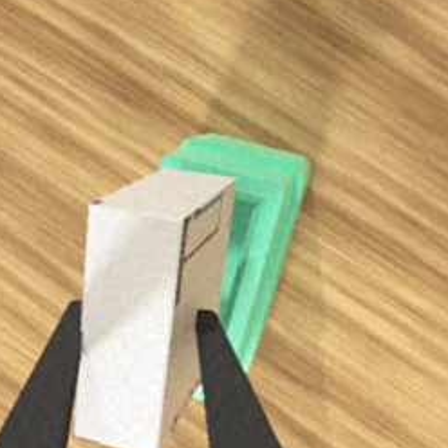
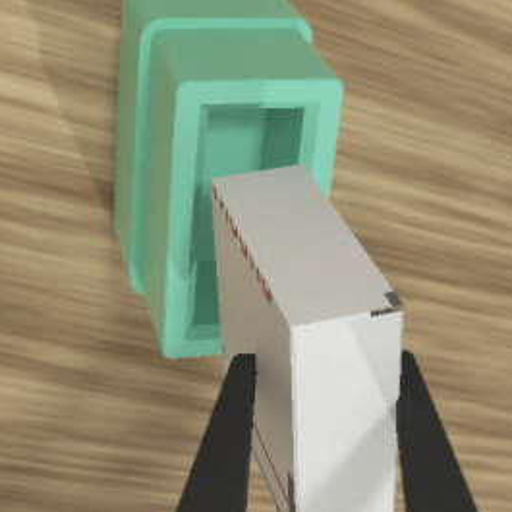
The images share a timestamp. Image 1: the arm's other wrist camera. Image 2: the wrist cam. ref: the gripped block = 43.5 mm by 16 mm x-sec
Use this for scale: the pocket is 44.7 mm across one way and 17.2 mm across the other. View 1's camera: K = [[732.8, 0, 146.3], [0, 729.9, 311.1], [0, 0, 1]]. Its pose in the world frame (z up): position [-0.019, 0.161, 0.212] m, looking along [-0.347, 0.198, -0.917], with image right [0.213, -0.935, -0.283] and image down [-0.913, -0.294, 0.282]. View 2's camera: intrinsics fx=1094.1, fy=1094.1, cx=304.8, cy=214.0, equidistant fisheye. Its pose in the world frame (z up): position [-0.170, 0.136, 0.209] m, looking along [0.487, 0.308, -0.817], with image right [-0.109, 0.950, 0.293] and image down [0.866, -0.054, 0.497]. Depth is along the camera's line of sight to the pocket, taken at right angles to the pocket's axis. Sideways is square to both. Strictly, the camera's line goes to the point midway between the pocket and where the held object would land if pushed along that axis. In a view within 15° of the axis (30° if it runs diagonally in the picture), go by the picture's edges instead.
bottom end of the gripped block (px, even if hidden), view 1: (189, 269)
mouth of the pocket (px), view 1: (193, 285)
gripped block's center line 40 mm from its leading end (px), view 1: (133, 327)
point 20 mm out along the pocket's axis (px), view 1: (172, 308)
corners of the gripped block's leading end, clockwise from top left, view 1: (167, 170), (234, 179), (210, 361), (148, 348)
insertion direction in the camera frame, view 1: [0.28, -0.28, 0.92]
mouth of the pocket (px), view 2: (248, 227)
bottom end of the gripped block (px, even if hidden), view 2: (261, 279)
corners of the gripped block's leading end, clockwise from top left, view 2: (212, 179), (299, 165), (303, 367), (226, 383)
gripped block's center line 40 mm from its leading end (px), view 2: (336, 419)
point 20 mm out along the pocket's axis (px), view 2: (279, 288)
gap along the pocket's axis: 8.3 mm
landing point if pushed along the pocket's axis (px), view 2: (249, 255)
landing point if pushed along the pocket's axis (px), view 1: (197, 261)
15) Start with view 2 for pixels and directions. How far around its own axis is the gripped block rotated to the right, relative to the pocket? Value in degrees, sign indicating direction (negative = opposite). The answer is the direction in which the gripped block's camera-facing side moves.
-7
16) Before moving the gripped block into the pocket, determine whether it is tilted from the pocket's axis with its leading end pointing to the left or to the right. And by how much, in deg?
left, 1°
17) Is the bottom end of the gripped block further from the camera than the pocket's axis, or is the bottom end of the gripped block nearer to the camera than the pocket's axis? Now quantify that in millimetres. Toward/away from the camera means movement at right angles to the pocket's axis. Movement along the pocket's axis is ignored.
further, 5.6 mm
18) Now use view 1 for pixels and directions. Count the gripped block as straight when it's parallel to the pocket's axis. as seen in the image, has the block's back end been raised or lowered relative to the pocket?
it's been lowered.
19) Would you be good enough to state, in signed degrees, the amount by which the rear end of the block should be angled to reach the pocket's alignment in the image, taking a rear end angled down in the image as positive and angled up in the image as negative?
-2°
